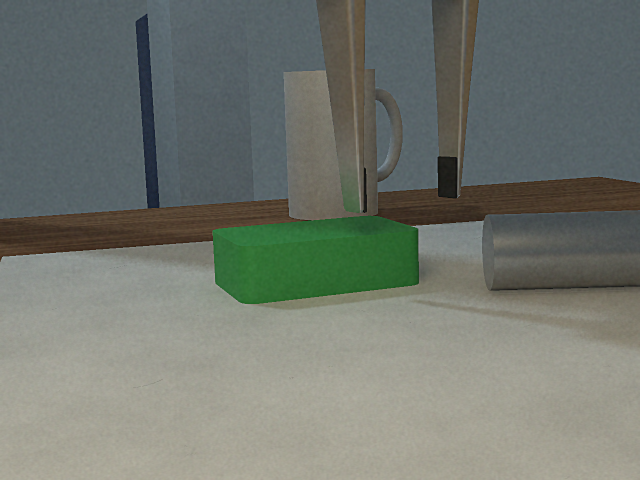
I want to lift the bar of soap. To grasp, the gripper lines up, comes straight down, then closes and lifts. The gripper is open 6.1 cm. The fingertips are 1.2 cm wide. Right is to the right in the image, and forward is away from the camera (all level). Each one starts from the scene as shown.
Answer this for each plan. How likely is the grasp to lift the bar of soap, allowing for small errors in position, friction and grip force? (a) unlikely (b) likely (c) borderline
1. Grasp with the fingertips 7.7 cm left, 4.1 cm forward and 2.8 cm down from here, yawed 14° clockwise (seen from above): a
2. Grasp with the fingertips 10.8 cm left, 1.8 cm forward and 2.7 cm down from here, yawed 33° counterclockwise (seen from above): a
